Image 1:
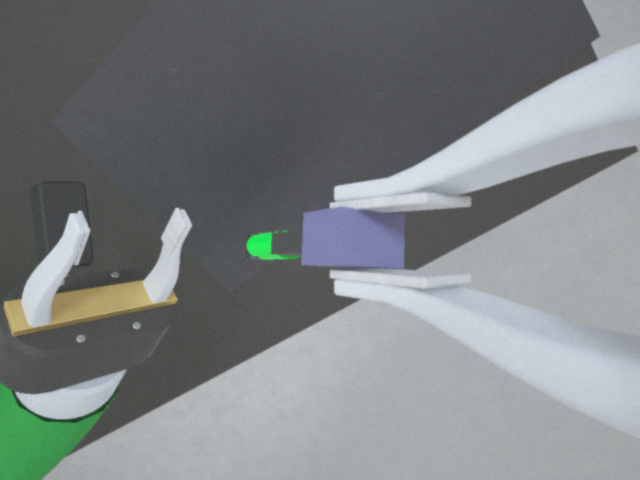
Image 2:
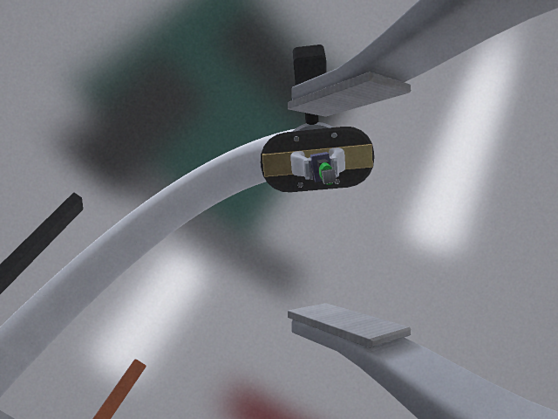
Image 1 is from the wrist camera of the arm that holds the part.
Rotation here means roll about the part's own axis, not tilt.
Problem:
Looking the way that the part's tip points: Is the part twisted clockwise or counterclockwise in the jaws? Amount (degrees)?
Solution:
Clockwise, 4°
